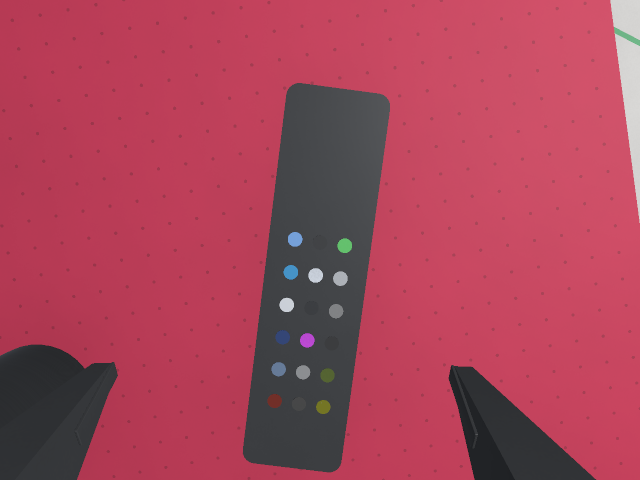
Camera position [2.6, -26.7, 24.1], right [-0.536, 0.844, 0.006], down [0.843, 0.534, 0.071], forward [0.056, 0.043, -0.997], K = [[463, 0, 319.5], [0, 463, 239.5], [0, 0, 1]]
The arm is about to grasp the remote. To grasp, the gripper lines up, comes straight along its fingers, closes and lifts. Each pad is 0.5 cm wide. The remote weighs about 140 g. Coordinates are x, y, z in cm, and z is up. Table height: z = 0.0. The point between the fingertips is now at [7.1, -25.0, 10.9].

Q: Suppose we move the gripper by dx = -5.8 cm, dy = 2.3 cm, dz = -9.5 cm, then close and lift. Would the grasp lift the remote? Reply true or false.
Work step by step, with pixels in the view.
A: Open fingertips: [301, 227] and [498, 230]
Their height above the table: 1.3 cm
Way in: a finger hits the remote at [300, 239].
Answer: false

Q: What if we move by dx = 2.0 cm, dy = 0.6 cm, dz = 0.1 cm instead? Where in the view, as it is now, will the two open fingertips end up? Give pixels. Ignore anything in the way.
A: [97, 437] and [428, 440]
